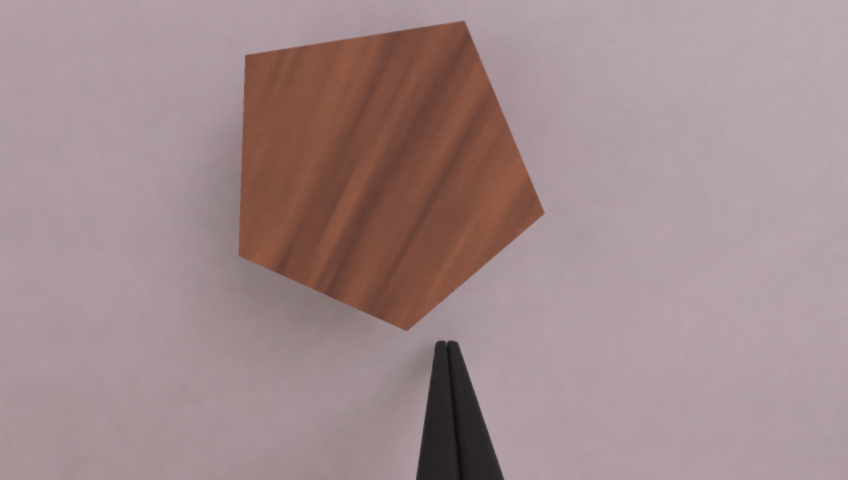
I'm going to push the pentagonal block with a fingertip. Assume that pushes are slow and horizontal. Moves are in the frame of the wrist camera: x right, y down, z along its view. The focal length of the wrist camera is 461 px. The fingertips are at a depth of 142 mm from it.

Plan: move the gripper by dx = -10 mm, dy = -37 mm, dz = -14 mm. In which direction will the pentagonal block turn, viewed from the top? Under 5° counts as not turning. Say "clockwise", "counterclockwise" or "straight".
straight

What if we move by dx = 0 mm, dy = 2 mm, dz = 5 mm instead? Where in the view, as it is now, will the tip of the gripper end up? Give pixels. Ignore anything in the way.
(445, 351)
